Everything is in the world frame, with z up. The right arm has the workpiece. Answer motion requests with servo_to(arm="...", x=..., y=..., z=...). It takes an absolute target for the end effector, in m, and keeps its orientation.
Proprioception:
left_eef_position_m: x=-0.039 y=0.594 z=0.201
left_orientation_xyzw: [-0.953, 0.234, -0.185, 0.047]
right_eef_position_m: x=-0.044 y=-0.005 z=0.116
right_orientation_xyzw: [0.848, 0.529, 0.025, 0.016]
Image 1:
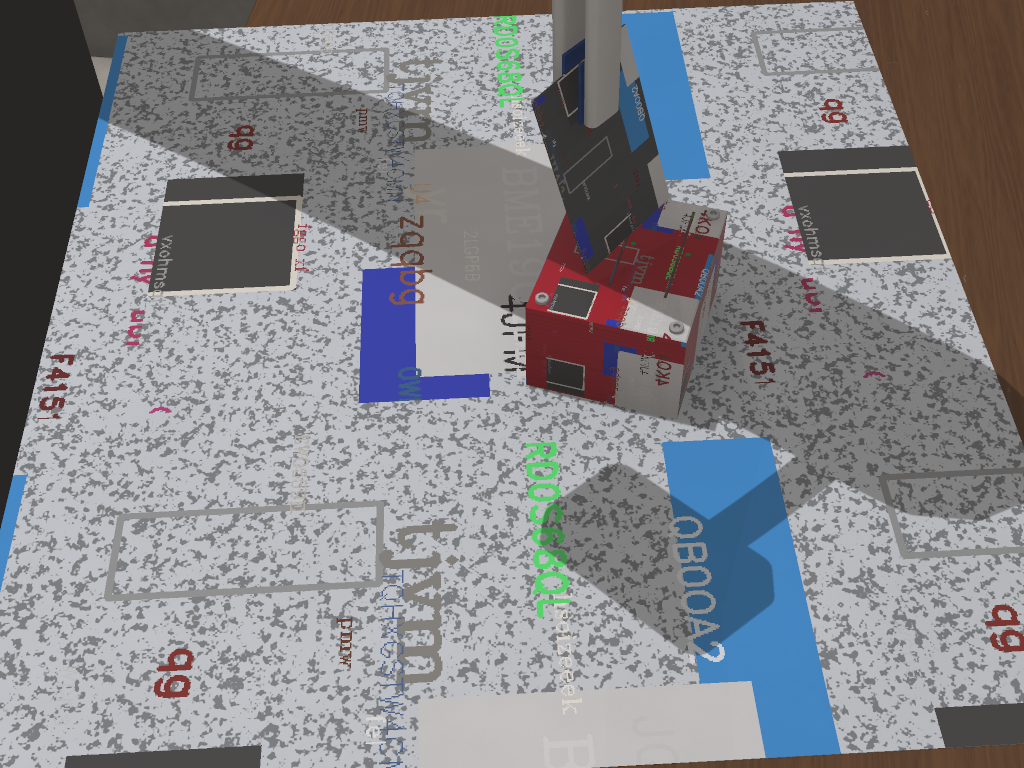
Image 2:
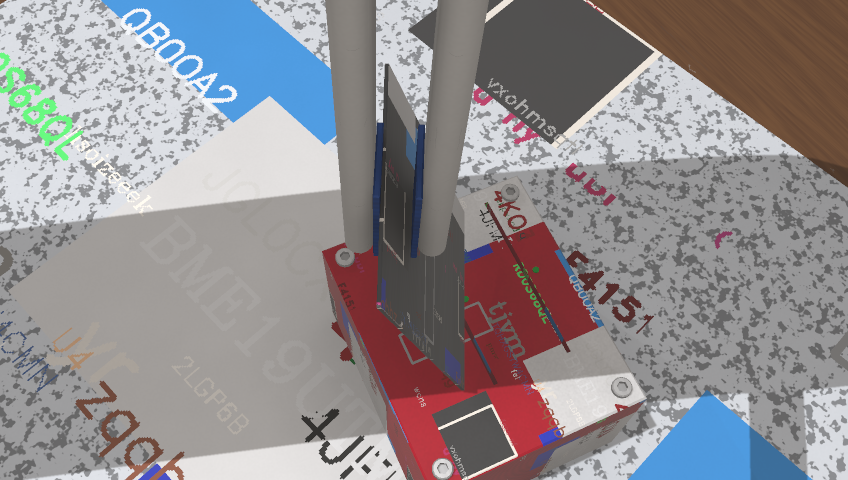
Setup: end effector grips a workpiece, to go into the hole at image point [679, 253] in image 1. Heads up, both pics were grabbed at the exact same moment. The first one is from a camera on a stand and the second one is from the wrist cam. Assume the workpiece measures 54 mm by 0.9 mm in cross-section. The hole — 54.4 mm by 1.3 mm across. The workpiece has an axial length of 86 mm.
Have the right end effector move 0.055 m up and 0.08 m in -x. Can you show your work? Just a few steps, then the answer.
Now at x=-0.044 y=-0.005 z=0.116
Move by x=-0.080 y=0.000 z=0.055
x: -0.044 - 0.080 = -0.124
y: -0.005 + 0.000 = -0.005
z: 0.116 + 0.055 = 0.171
Answer: servo_to(arm="right", x=-0.124, y=-0.005, z=0.171)
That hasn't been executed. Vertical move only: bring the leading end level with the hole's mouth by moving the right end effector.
servo_to(arm="right", x=-0.044, y=-0.005, z=0.110)
